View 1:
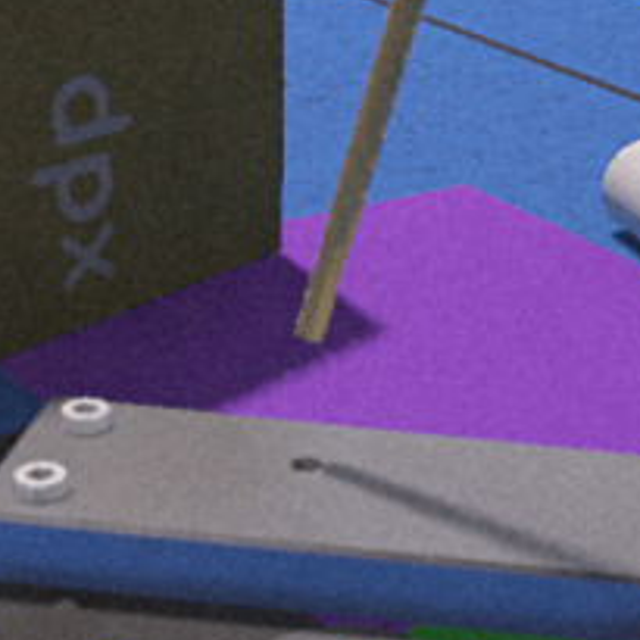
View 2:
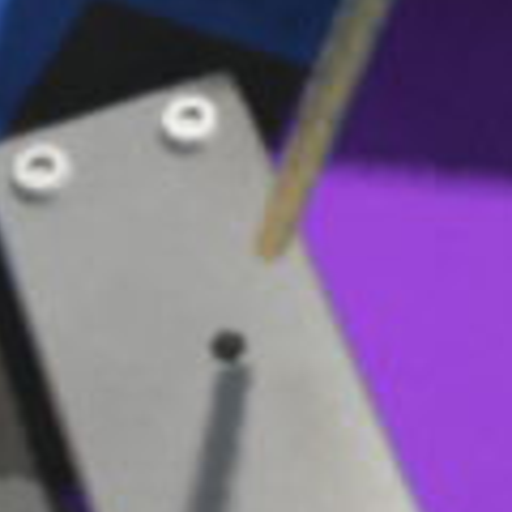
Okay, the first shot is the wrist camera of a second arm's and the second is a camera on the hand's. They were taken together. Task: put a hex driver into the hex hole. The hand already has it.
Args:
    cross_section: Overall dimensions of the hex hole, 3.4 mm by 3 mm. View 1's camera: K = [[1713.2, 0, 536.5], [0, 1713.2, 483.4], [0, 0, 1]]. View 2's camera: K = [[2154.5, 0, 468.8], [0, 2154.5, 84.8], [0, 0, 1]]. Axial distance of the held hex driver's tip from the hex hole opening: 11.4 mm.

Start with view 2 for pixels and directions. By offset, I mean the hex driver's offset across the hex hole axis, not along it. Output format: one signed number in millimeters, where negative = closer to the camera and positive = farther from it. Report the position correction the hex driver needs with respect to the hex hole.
-2
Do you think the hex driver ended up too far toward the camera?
No
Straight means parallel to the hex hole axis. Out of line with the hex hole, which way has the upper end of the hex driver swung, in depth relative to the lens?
Toward the lens
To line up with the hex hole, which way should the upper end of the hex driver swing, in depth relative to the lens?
Away from the lens
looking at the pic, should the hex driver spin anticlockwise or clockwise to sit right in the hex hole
anticlockwise
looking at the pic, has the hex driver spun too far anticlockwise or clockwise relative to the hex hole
clockwise
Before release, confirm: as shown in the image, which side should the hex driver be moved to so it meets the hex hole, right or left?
Left
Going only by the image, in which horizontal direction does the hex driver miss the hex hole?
Rightward
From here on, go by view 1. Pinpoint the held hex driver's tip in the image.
[308, 337]
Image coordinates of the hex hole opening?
[306, 464]
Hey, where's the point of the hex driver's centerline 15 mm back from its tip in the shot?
[351, 191]
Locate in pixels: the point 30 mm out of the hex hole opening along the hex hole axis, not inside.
[310, 170]
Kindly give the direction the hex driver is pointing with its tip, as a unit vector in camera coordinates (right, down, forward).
[-0.32, 0.89, 0.31]
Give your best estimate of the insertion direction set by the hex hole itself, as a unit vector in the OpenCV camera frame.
[-0.08, 0.88, 0.47]
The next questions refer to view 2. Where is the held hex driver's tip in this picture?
[268, 247]
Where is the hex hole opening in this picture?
[228, 346]
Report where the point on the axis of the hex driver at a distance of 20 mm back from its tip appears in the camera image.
[309, 145]
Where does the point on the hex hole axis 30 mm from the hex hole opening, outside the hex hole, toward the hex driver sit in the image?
[187, 146]
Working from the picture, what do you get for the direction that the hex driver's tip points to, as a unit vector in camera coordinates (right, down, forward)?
[-0.23, 0.45, 0.86]
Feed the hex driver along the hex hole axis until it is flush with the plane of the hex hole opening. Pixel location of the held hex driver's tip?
[279, 318]
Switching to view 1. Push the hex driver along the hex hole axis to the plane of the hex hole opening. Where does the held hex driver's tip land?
[306, 440]
